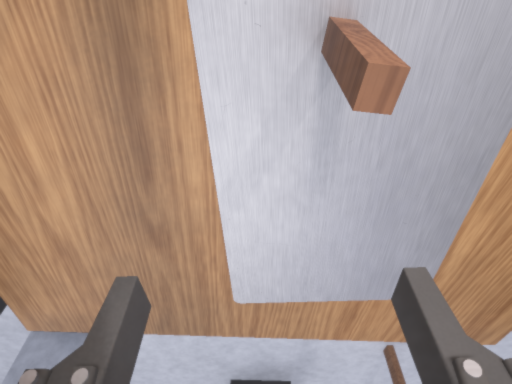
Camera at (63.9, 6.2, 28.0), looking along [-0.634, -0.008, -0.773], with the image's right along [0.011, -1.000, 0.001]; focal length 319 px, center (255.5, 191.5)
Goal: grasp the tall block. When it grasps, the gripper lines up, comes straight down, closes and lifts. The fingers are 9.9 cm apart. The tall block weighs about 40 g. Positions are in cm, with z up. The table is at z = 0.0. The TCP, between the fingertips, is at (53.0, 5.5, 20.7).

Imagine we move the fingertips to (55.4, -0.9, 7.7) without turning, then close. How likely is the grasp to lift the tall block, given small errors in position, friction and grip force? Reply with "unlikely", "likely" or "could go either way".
could go either way

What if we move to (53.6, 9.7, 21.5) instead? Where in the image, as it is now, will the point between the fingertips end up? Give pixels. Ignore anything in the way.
(155, 298)

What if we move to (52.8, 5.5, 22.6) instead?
(270, 340)

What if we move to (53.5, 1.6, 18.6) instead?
(356, 241)

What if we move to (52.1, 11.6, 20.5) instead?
(121, 297)

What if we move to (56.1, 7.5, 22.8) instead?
(207, 288)

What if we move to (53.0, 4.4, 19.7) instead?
(294, 270)

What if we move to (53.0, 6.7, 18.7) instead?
(240, 250)

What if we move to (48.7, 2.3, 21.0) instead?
(333, 348)
